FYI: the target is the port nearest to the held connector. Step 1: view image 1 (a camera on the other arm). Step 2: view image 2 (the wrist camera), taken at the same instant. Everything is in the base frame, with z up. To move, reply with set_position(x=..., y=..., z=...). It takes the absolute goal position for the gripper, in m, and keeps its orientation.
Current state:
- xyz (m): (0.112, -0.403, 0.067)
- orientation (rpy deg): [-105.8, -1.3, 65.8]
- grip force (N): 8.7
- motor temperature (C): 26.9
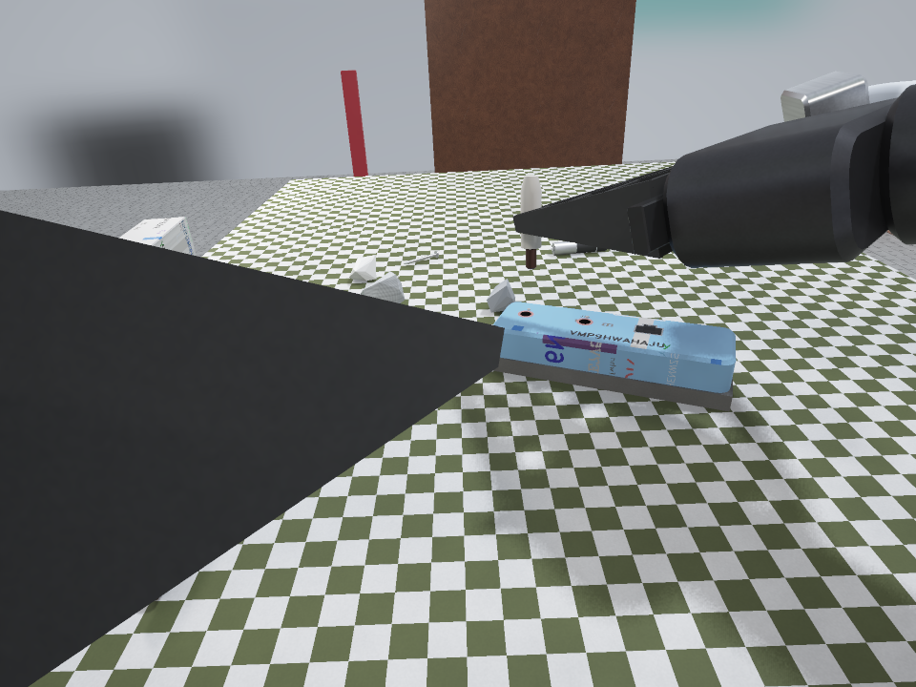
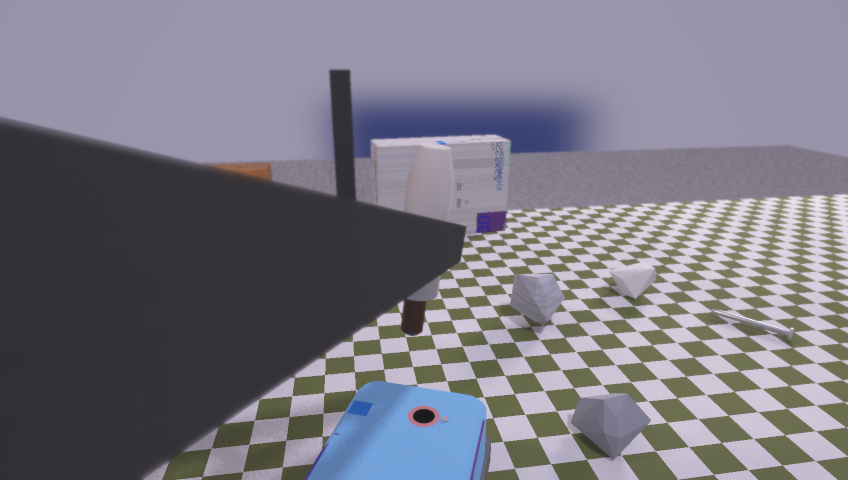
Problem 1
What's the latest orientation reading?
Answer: [-105.8, -1.3, 65.8]
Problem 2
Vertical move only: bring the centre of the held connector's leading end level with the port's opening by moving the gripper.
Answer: set_position(x=0.112, y=-0.403, z=0.040)
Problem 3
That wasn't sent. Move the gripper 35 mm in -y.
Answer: set_position(x=0.112, y=-0.438, z=0.067)
